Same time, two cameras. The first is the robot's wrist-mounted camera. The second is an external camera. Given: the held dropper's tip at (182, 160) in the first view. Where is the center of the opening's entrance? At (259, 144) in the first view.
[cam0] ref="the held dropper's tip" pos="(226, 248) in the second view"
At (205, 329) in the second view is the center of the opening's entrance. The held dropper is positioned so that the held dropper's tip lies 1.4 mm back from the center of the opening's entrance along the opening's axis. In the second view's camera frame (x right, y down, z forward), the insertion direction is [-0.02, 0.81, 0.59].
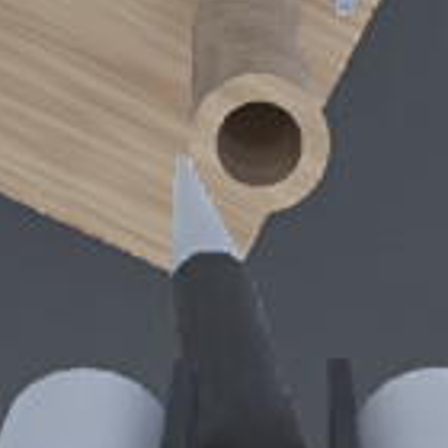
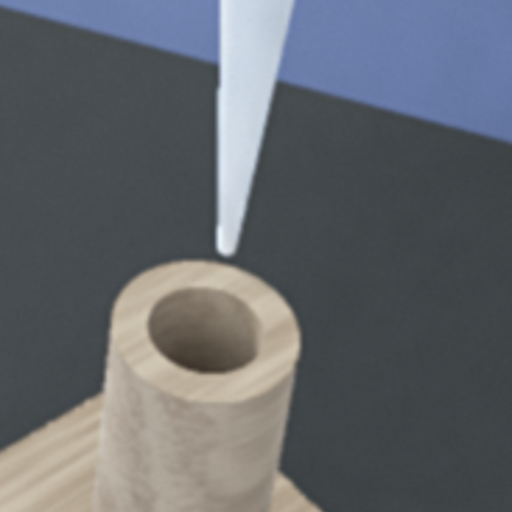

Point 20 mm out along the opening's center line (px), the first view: (265, 190)
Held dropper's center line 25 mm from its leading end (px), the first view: (195, 220)
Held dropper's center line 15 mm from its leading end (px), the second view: (239, 146)
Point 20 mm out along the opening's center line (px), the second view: (226, 181)
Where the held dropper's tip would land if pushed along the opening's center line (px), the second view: (225, 257)
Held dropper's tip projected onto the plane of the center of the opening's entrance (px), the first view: (182, 157)
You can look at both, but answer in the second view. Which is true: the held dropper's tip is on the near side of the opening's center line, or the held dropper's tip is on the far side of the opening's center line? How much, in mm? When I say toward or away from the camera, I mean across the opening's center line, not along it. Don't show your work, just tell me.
10 mm to the far side
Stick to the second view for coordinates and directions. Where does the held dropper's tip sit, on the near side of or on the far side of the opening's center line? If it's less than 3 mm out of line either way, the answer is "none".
Far side
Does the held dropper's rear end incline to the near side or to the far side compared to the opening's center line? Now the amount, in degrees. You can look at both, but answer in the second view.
4° to the near side
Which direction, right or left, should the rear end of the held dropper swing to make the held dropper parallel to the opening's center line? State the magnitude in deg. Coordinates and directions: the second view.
1° right
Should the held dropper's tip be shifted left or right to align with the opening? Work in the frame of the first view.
Right
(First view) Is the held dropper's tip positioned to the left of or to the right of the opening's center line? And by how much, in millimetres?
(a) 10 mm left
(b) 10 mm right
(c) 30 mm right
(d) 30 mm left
a
